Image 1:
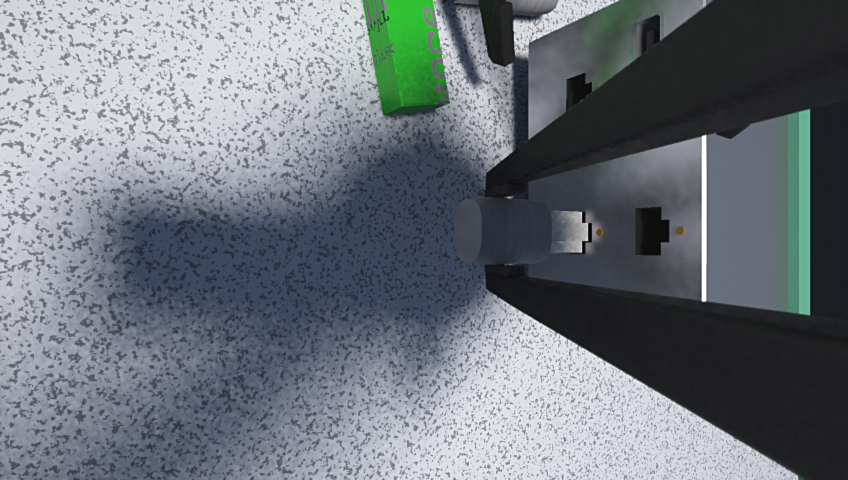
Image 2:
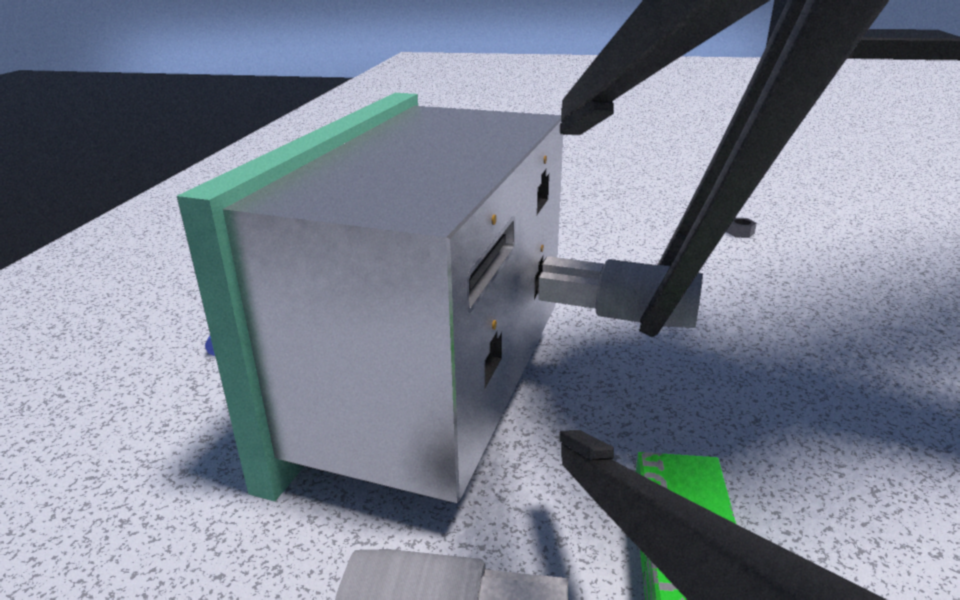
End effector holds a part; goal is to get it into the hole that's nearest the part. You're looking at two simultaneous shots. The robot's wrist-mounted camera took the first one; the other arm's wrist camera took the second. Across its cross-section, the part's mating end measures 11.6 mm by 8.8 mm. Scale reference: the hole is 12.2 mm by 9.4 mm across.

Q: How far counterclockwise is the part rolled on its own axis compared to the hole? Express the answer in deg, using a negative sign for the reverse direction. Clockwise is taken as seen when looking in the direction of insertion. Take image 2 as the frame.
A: 0.0
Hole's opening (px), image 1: (575, 233)
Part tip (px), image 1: (573, 232)
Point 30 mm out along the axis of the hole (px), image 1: (497, 231)
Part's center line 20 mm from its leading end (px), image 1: (522, 231)
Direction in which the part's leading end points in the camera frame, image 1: [0.84, 0.00, 0.54]
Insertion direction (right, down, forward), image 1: [0.84, 0.00, 0.54]
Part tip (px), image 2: (543, 279)
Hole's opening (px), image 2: (540, 278)
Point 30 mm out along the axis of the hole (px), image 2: (657, 294)
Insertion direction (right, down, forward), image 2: [-0.95, -0.14, 0.29]
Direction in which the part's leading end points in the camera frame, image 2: [-0.95, -0.14, 0.29]
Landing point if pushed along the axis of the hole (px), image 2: (540, 278)
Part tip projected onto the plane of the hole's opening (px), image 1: (575, 232)
